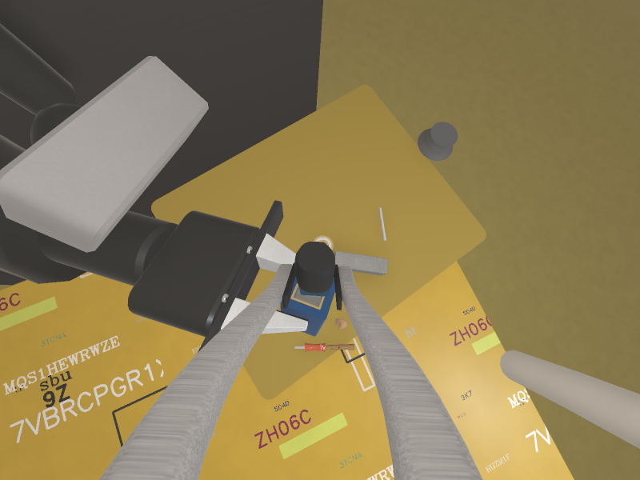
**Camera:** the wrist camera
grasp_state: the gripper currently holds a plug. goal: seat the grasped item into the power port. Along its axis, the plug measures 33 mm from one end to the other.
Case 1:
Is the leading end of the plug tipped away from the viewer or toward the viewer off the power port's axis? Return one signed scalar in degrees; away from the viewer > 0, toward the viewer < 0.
2

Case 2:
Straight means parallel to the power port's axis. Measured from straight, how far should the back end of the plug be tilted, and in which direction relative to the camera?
2°, away from the camera

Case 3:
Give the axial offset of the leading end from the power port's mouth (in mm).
12.8

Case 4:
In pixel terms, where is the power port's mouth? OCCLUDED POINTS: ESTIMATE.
(310, 291)

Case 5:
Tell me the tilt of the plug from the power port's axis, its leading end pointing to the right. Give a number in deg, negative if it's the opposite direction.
7

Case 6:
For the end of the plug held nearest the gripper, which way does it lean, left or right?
left

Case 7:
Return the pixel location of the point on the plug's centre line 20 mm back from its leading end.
(315, 268)

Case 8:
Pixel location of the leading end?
(315, 283)

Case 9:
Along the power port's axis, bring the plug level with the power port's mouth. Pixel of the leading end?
(313, 291)

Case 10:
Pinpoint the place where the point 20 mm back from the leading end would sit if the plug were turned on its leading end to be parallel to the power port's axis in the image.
(320, 268)

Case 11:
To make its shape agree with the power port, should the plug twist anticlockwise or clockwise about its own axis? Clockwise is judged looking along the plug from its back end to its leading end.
clockwise

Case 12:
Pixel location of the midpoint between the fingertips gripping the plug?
(315, 268)
